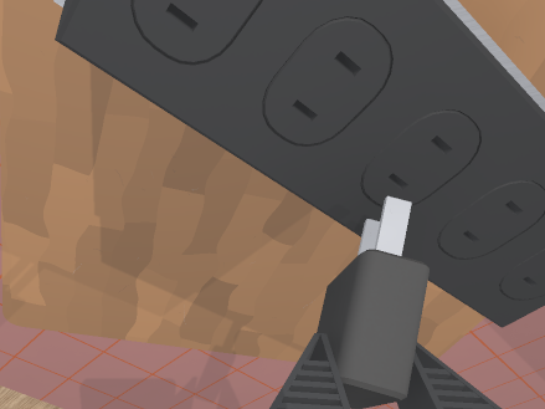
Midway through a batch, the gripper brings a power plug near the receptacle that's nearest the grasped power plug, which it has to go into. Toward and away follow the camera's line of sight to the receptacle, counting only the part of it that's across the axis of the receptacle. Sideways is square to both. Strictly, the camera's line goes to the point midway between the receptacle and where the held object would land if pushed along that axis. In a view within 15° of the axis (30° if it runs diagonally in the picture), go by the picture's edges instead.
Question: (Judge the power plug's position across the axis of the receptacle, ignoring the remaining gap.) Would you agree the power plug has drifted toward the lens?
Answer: No
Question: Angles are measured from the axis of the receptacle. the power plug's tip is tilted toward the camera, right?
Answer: yes
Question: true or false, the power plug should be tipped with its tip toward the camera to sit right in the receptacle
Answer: false
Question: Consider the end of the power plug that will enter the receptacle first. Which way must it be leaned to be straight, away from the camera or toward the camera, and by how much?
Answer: Away from the camera, 8.3°
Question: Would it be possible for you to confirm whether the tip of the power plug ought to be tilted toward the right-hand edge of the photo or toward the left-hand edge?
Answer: It ought to be tilted toward the left-hand edge.
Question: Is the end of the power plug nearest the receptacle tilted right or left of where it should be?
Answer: right
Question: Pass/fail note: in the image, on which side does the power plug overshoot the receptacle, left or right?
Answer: Left
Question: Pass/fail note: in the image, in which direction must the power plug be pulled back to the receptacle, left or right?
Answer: Right
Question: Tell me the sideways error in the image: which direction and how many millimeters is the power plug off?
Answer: Left, 11.3 mm
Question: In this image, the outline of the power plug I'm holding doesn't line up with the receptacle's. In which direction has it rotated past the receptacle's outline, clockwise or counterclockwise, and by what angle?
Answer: Counterclockwise, 30.2°.
